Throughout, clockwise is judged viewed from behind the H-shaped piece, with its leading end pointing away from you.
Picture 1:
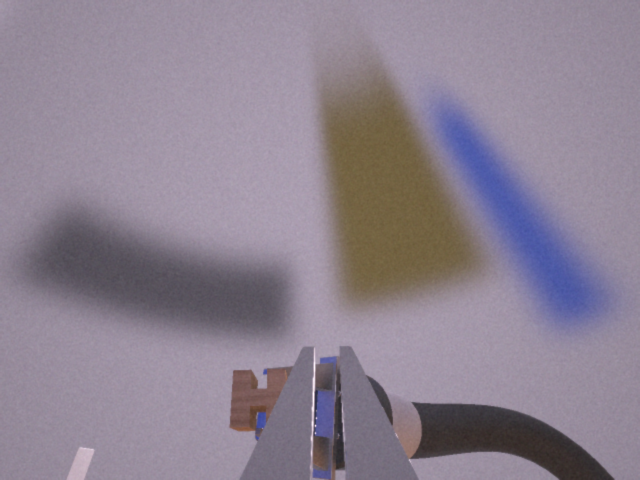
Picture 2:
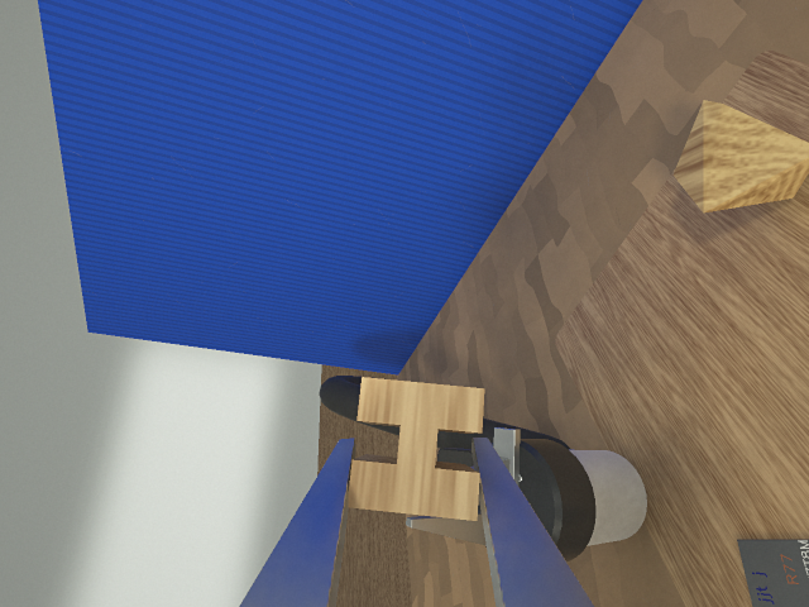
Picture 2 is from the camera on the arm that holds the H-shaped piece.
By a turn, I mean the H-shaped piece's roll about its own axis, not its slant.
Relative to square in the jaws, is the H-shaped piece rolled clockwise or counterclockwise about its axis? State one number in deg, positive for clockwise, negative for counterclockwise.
6

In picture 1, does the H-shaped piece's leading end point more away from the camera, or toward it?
toward
